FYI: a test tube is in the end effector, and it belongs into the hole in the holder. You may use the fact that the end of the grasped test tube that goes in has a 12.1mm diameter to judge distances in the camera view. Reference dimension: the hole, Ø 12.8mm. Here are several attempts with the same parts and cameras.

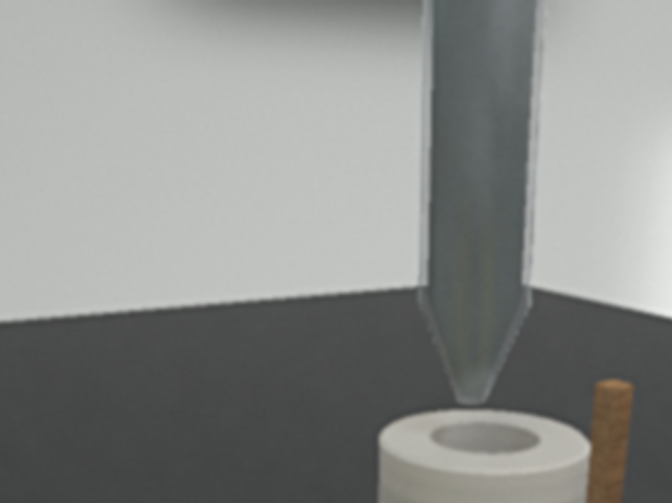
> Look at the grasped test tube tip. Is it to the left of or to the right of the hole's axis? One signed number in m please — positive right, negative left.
-0.002

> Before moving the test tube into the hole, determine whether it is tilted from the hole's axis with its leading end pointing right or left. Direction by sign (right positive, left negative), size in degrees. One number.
0

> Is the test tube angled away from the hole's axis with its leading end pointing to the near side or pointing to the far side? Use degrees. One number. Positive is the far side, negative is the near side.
0

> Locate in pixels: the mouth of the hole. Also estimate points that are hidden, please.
x=485, y=437

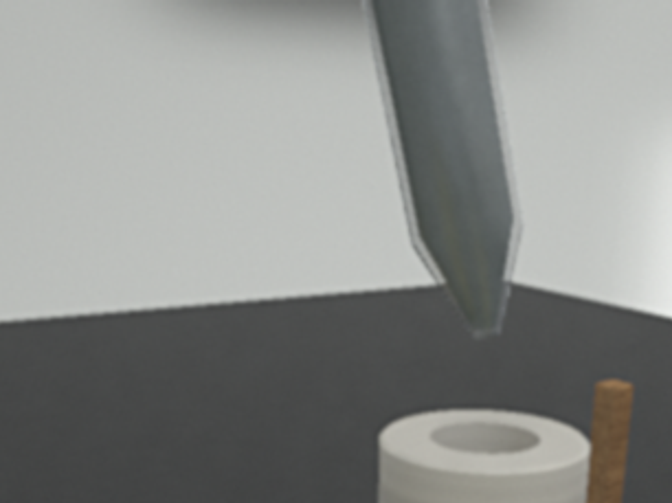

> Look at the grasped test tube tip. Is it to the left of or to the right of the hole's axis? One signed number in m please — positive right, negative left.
0.000

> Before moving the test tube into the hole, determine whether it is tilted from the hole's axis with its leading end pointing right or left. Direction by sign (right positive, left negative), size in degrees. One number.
13

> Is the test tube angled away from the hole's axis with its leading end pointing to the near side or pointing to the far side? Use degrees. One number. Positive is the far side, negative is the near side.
1

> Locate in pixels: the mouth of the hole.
x=485, y=437

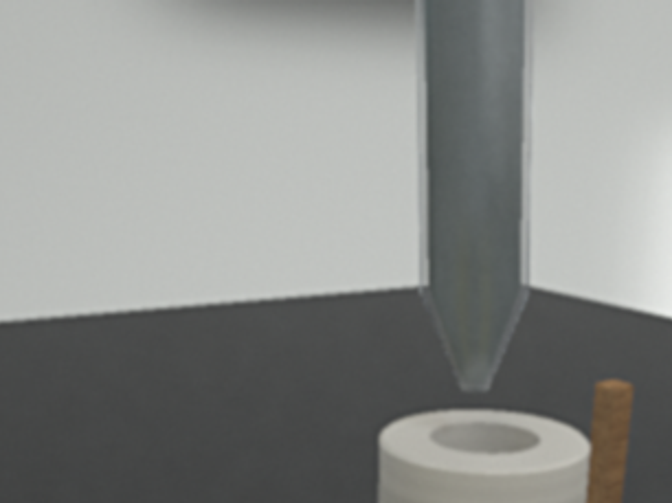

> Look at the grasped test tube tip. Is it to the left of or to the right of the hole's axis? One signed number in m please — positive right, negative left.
-0.001

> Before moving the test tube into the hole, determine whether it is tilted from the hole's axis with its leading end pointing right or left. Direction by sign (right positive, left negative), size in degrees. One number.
2

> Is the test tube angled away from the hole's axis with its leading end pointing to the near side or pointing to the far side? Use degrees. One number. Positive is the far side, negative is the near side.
-2

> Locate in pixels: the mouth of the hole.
x=485, y=437

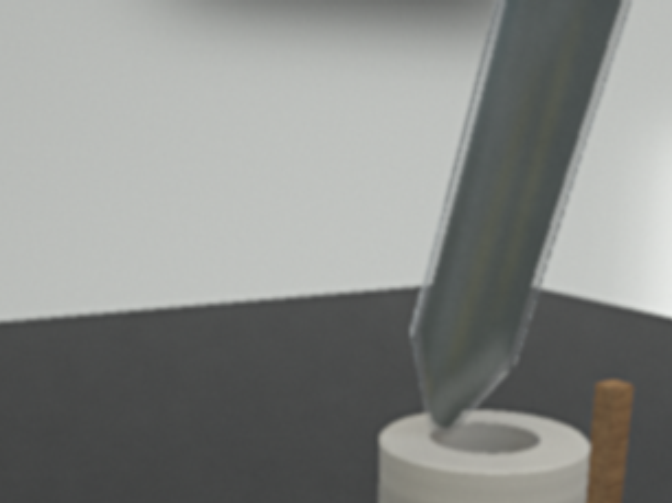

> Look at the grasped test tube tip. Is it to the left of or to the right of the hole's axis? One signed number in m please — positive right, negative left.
-0.005

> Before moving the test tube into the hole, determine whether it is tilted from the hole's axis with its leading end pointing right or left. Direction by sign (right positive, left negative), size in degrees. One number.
-13

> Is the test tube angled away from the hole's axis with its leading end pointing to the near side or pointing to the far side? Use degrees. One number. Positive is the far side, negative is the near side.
14

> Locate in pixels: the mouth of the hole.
x=485, y=437

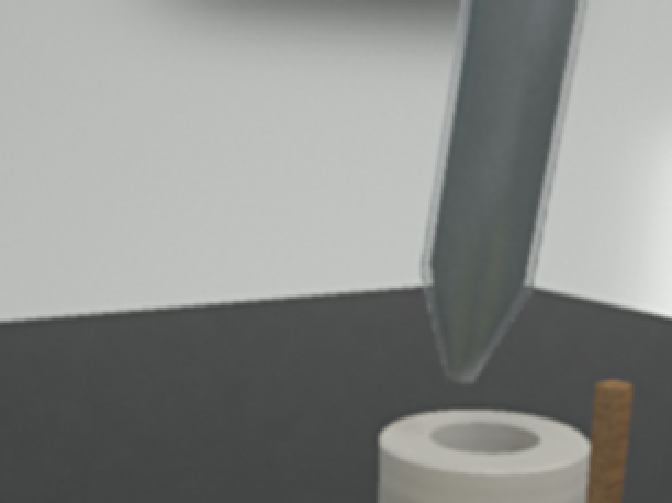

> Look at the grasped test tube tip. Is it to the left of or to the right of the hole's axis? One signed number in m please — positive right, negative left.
-0.003

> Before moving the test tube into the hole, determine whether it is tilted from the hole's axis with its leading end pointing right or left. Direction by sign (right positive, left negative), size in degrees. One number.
-8

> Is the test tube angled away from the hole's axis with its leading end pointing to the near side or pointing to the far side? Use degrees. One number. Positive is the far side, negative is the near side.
-1

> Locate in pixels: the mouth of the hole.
x=485, y=437

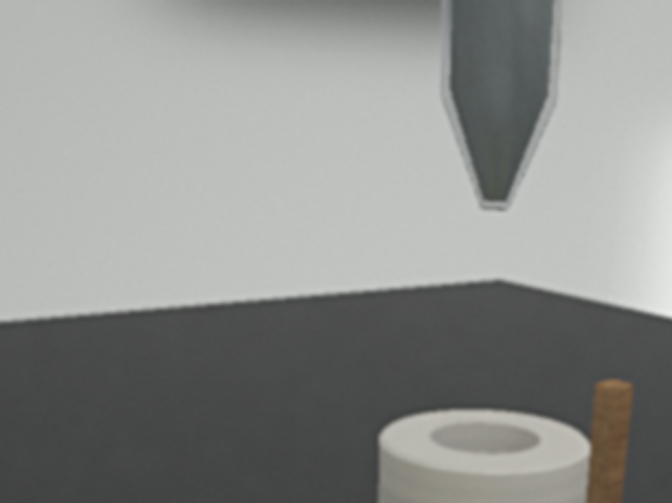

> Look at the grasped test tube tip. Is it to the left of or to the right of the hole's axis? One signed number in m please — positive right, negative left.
0.000

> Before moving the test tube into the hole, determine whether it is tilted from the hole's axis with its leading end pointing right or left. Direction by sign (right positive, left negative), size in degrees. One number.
0

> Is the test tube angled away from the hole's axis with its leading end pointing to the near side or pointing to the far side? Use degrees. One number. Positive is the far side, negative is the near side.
0

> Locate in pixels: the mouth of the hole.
x=485, y=437

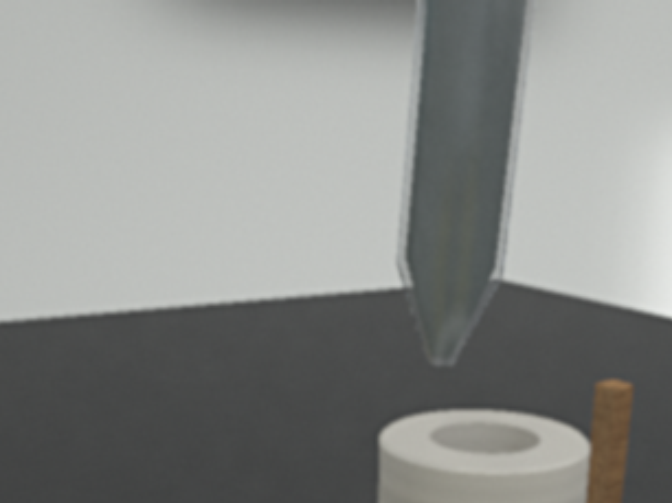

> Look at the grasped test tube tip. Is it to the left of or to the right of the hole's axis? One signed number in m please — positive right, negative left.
-0.005

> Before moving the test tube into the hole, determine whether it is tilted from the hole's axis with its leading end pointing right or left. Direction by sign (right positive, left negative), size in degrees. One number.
-4

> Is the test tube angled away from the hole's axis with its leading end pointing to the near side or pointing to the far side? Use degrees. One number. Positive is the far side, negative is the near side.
2

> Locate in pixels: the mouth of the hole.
x=485, y=437

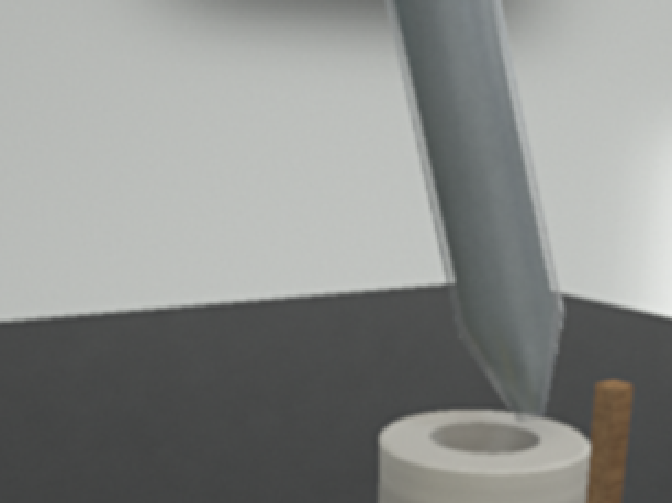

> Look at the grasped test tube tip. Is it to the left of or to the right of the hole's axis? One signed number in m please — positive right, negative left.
0.005

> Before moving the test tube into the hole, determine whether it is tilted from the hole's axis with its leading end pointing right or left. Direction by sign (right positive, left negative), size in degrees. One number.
15

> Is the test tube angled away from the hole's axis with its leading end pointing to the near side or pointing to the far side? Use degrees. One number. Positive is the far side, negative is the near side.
-14

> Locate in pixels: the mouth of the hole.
x=485, y=437
